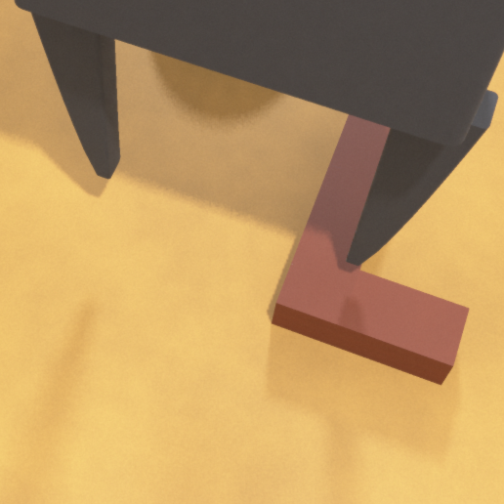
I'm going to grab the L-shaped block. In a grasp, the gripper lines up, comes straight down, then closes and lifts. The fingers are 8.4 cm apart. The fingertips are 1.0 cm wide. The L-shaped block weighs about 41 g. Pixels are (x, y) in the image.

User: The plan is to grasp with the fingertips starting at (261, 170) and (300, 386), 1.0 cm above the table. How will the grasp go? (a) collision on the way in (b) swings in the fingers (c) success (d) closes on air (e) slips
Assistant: e
